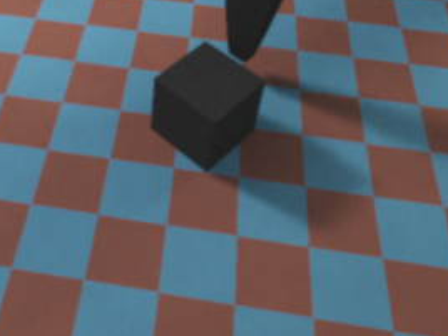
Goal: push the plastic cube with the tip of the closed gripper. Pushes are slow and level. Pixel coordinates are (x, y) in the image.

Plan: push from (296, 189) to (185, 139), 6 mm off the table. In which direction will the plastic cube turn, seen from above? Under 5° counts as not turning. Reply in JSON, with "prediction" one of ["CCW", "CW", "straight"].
{"prediction": "CW"}
